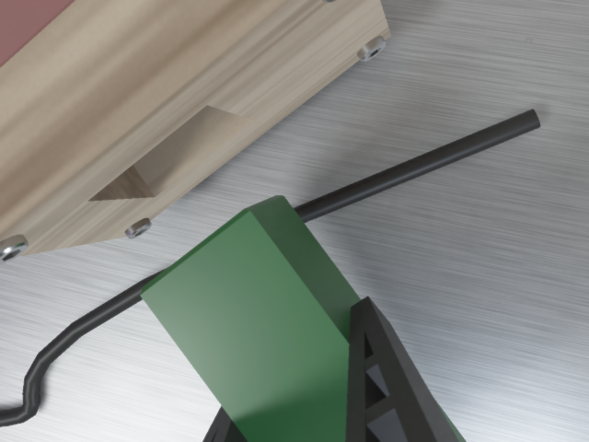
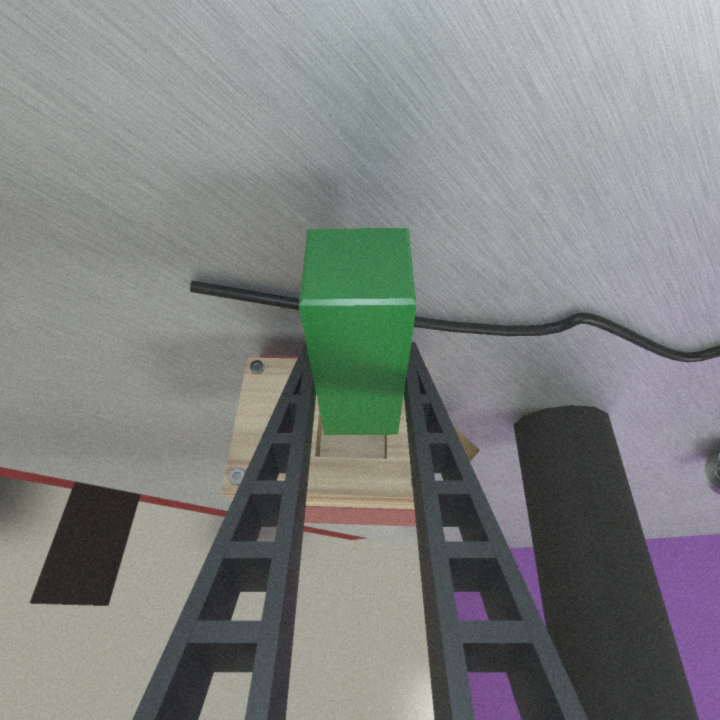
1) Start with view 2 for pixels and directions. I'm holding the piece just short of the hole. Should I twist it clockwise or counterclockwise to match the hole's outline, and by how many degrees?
Clockwise, 2 degrees.
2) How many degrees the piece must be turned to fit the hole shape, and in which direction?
2° clockwise
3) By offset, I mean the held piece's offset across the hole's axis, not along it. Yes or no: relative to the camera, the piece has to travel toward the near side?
Yes
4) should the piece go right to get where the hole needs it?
no
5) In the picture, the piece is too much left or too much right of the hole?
Too much right
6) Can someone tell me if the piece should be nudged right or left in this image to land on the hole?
It should be nudged left.
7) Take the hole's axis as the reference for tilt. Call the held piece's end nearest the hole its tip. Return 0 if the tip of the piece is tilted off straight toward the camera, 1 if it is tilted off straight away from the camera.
0
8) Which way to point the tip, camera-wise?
Away from the camera.
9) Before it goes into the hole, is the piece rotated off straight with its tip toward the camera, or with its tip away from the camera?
It's rotated with its tip toward the camera.
